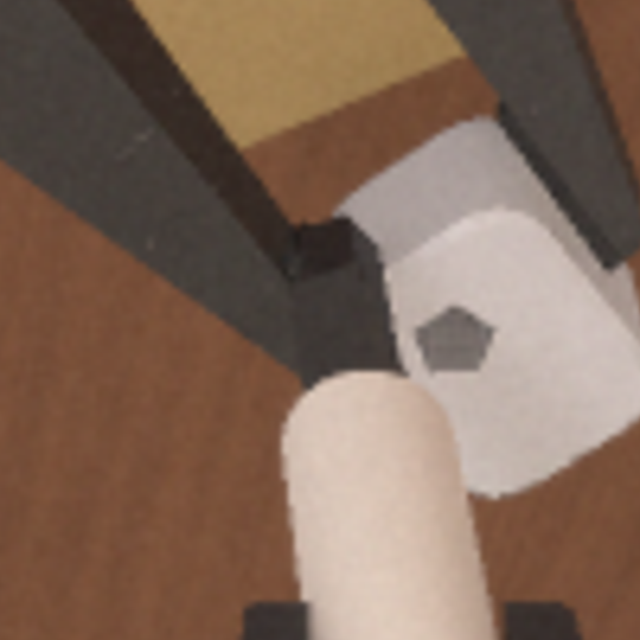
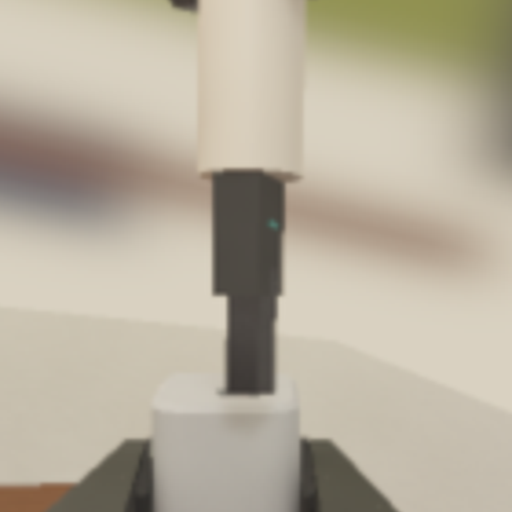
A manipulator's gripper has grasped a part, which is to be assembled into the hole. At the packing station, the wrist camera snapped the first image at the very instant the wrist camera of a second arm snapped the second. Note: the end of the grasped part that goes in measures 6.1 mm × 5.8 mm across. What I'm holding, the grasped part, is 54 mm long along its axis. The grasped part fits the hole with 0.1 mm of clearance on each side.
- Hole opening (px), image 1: (454, 341)
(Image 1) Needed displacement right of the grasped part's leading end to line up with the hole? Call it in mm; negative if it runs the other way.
8.0
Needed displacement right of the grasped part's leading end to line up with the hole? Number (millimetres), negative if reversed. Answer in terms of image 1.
8.0
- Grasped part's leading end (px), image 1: (335, 246)
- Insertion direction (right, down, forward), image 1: [0.00, -0.55, 0.83]
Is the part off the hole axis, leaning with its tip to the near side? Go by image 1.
Yes
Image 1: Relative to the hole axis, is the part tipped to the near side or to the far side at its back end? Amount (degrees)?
Far side, 6 degrees
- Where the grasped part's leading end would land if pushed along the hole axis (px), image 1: (333, 229)
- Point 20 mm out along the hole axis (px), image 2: (236, 233)
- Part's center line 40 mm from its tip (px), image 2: (252, 25)
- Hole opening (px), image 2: (237, 392)
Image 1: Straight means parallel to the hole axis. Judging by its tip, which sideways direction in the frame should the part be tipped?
Right
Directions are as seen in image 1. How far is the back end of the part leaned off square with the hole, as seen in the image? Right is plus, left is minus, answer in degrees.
3°
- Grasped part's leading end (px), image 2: (248, 393)
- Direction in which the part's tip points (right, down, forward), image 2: [-0.01, 0.99, 0.14]
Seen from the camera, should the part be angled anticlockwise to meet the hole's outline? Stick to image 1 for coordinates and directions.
Yes
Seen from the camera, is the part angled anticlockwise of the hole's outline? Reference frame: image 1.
No
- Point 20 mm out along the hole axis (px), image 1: (474, 485)
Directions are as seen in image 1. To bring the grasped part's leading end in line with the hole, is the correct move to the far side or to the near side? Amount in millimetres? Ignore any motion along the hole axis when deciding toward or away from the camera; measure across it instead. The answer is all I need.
Far side, 10.8 mm
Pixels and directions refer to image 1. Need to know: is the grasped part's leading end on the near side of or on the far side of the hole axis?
Near side
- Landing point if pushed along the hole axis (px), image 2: (248, 416)
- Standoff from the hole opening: 2.7 mm
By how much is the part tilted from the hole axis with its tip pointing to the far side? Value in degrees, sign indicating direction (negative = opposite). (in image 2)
-6
